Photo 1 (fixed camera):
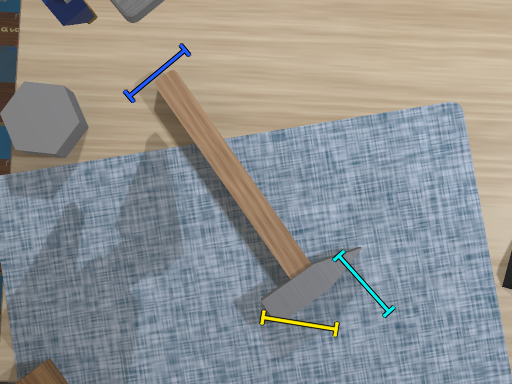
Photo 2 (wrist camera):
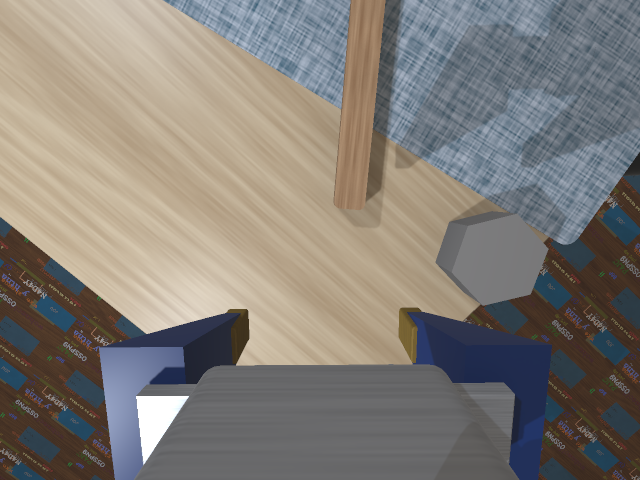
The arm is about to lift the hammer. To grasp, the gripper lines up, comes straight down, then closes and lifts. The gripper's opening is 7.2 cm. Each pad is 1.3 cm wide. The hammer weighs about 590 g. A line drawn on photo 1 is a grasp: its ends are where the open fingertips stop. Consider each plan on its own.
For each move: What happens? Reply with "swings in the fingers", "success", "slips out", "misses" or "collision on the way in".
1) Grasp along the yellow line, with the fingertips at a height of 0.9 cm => slips out
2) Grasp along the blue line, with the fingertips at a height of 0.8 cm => slips out
